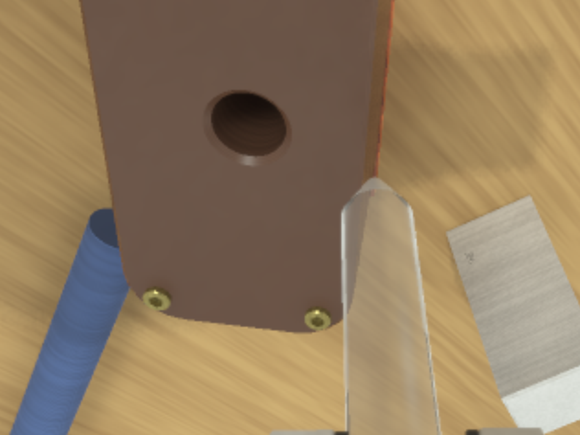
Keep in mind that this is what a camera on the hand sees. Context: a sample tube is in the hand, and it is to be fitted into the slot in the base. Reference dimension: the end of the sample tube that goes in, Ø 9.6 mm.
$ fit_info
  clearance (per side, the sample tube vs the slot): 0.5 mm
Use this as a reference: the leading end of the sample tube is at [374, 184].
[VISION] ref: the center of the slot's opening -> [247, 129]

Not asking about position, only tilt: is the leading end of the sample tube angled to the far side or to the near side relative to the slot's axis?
Far side
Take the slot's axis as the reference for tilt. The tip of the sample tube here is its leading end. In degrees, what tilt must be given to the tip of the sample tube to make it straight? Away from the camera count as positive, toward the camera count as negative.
-6°
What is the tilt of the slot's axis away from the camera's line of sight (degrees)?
36°
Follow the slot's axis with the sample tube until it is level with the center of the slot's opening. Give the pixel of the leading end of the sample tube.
[378, 161]
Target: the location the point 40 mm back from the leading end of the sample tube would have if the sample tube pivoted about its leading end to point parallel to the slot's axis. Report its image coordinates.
[338, 407]
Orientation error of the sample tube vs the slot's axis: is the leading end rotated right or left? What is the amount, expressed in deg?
Left, 6°
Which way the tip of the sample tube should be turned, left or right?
It should be turned to the right.
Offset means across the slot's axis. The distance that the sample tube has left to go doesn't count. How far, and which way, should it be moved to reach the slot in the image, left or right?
19 mm left
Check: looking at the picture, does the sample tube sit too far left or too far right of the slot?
Too far right
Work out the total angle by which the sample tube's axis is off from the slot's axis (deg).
9°
